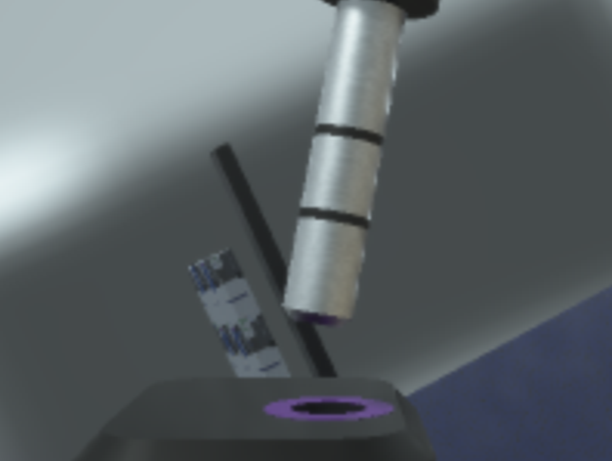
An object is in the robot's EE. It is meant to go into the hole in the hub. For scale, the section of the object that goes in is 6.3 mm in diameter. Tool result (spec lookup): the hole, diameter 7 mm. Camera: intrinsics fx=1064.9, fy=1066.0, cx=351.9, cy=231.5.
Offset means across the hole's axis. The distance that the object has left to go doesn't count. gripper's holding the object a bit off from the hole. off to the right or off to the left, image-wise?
to the left
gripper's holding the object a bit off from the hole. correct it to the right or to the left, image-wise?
to the right
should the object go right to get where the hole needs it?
yes
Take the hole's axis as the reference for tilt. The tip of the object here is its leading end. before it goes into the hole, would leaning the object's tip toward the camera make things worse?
yes
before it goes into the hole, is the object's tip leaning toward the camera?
yes
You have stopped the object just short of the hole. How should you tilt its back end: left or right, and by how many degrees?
Left, 10.3°
